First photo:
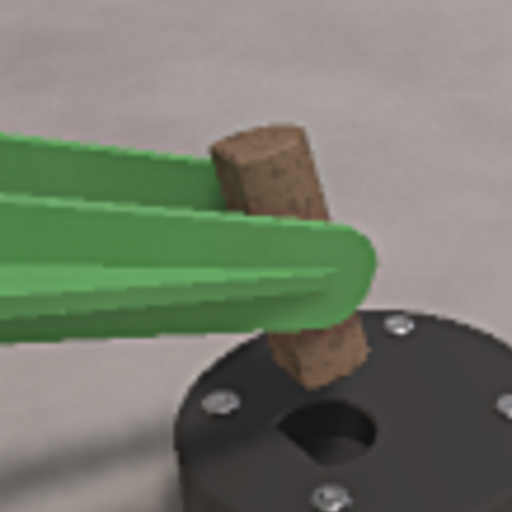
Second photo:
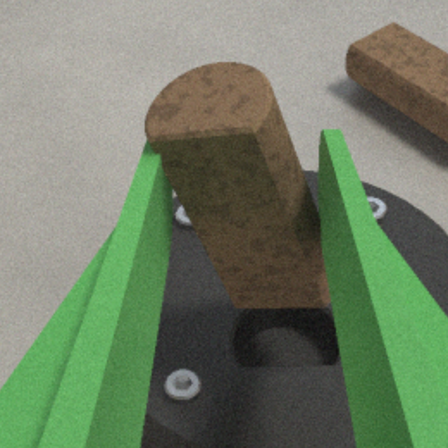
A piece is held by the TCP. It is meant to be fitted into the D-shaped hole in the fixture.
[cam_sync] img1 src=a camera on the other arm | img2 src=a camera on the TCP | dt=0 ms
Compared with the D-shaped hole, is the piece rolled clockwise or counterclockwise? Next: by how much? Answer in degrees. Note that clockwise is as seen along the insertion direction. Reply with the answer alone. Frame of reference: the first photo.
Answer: 11 degrees clockwise

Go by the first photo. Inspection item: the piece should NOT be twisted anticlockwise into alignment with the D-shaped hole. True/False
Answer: False

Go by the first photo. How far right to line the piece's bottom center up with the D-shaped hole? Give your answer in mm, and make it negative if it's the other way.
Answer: 0.2

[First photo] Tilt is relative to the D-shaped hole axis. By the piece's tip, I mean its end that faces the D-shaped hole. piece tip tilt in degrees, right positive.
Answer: 12

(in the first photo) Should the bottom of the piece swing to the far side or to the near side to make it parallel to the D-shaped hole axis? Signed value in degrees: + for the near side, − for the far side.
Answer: -10

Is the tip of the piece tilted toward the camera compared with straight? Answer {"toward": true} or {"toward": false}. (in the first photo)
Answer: {"toward": true}

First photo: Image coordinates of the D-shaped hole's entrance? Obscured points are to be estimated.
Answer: (323, 431)

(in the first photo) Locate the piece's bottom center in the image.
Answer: (318, 365)

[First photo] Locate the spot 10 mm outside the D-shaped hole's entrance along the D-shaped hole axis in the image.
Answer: (320, 383)

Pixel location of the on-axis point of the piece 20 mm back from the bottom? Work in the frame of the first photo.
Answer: (285, 256)

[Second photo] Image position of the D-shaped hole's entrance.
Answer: (286, 338)

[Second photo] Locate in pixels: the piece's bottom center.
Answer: (285, 283)

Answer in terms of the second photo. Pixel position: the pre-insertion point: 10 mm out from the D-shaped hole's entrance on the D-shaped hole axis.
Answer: (286, 298)

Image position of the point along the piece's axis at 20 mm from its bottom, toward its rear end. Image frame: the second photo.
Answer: (249, 202)

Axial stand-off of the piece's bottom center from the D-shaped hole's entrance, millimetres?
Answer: 13.7 mm

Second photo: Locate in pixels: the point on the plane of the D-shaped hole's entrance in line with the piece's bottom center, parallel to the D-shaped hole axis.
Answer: (285, 338)

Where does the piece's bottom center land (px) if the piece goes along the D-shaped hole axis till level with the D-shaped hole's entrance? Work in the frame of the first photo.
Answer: (322, 431)
